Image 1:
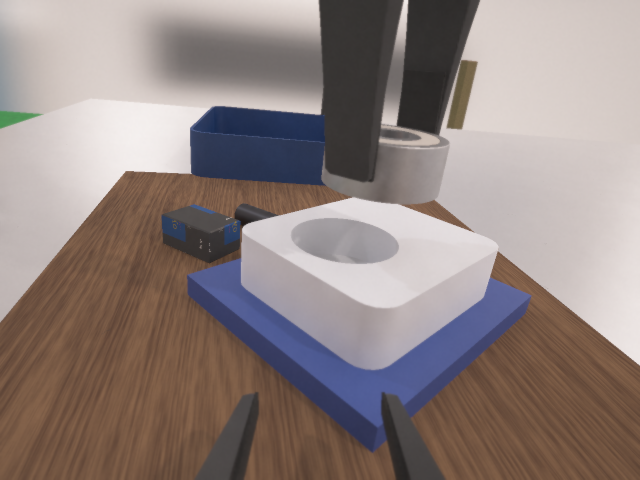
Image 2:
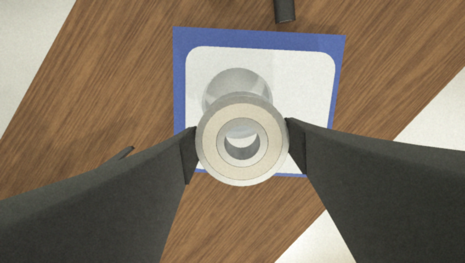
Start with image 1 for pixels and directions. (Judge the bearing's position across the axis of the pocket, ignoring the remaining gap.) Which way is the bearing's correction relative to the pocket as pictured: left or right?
Left
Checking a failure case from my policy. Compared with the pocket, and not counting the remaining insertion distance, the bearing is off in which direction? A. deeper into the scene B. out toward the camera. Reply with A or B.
B
